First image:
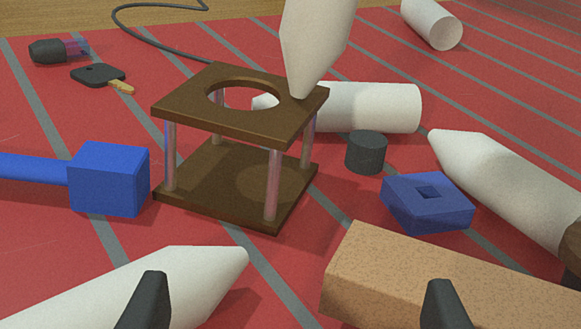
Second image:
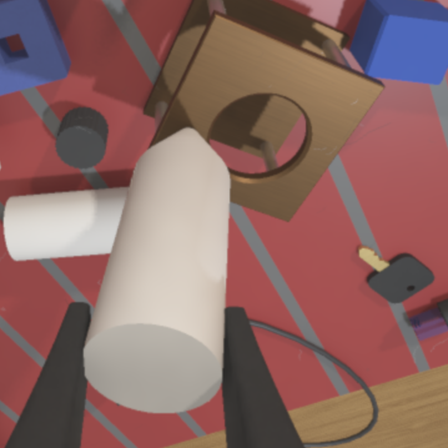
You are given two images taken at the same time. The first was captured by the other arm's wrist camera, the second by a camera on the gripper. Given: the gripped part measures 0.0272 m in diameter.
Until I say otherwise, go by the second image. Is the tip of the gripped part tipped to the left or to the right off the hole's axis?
right
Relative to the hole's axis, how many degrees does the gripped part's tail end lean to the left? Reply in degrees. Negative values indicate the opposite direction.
7
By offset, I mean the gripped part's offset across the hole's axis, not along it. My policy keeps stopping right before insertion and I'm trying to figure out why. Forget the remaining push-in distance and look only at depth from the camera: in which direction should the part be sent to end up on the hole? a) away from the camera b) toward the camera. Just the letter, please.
a
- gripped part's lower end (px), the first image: (298, 95)
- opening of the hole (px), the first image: (243, 92)
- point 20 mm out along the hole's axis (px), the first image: (247, 46)
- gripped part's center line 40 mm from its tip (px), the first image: (321, 1)
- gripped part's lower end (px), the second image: (188, 137)
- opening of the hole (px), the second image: (259, 140)
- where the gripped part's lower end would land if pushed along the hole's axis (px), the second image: (188, 135)
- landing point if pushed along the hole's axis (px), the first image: (297, 98)
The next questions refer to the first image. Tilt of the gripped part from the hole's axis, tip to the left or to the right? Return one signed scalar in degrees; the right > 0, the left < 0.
-7
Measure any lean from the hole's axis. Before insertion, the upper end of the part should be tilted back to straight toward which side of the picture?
Left
